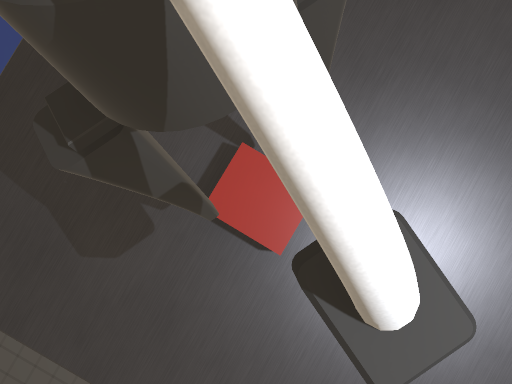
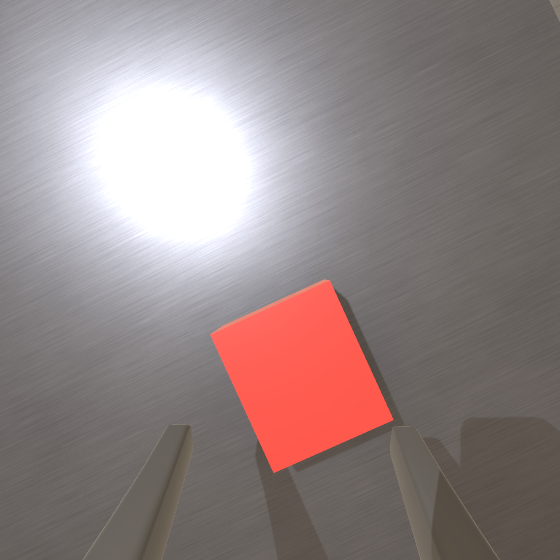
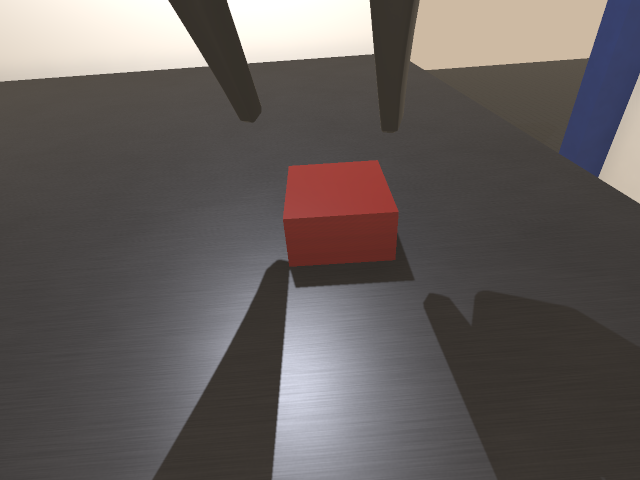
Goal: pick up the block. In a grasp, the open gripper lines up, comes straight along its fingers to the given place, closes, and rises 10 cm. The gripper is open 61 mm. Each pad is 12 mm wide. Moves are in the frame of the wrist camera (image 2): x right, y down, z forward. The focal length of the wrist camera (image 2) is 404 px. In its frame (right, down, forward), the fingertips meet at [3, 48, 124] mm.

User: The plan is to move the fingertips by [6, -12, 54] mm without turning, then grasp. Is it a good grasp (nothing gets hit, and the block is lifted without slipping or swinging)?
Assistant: No.

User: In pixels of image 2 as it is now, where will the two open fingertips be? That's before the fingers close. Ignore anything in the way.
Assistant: [231, 362] and [369, 363]

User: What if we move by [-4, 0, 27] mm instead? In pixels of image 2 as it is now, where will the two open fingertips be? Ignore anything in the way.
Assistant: [197, 408] and [359, 409]

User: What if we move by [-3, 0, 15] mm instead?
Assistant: [193, 419] and [370, 421]
